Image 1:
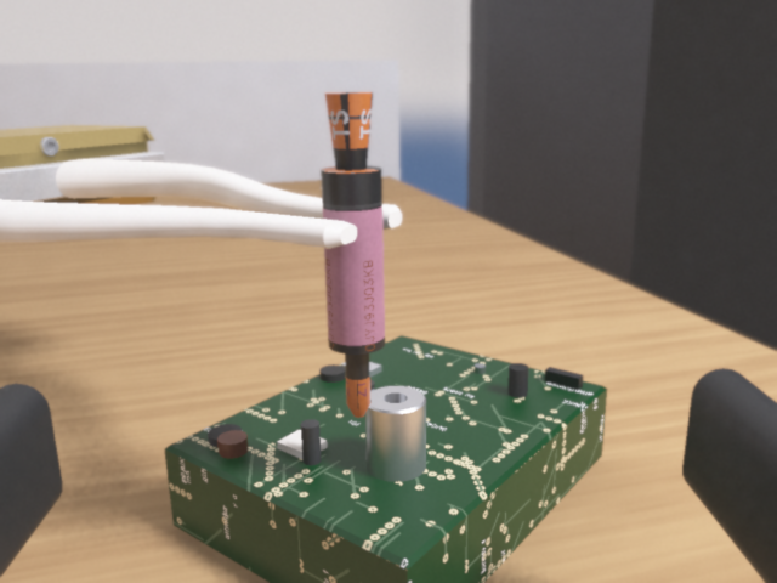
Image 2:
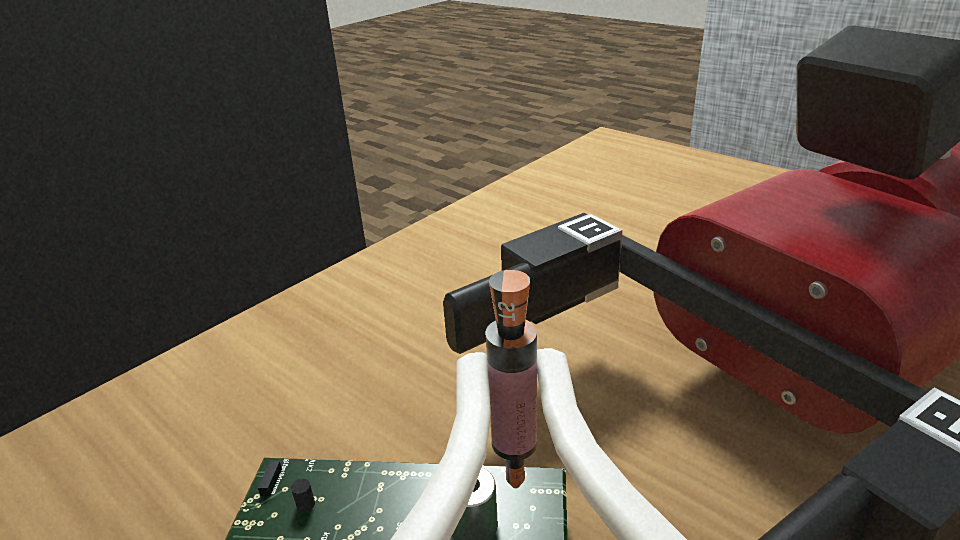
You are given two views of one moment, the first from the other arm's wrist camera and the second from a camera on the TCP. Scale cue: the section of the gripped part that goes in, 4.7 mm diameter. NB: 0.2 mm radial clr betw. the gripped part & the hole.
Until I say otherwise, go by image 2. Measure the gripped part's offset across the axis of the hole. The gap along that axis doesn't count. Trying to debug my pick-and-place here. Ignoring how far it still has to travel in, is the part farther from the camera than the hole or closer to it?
Closer
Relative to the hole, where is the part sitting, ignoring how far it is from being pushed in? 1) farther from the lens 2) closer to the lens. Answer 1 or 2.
2
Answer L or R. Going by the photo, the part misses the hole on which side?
R
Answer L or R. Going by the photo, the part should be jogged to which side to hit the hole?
L
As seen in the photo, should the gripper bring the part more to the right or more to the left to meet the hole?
It should bring it more to the left.
